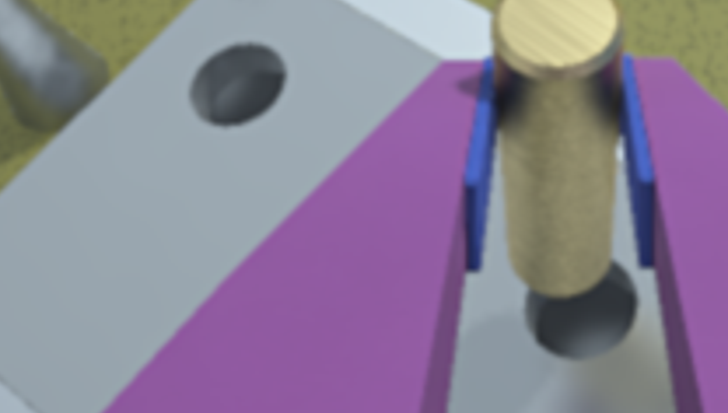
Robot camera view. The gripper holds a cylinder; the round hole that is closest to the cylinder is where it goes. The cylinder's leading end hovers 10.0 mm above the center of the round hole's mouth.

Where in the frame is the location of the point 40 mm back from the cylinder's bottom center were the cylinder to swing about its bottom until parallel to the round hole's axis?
(496, 78)
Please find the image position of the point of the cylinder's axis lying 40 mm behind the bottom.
(558, 64)
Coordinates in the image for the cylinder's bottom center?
(560, 251)
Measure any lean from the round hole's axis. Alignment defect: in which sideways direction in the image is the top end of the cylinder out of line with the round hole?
Right
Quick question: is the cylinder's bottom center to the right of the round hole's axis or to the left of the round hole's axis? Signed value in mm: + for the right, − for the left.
-0.2
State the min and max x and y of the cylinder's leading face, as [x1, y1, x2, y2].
[515, 212, 604, 292]
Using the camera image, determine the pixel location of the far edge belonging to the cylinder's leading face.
(546, 214)
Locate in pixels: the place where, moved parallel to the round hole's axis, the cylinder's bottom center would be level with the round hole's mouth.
(572, 284)
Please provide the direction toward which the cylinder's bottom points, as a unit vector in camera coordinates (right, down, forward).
[-0.02, 0.59, 0.81]
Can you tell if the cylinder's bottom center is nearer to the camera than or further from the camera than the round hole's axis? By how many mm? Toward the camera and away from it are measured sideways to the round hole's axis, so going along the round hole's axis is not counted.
further, 3.1 mm
